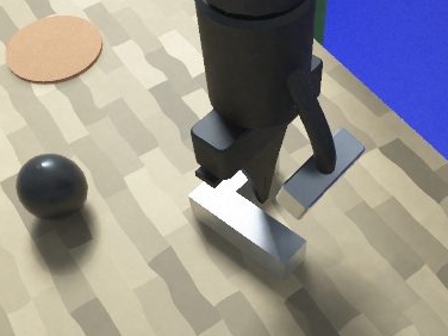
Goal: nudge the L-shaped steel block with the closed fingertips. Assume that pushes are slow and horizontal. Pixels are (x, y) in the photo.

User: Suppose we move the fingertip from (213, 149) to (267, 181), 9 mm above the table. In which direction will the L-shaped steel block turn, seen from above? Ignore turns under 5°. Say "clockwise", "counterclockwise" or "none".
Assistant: clockwise

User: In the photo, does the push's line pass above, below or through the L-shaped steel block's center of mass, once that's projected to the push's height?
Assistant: Above it

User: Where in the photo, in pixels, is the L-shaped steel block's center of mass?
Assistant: (246, 206)
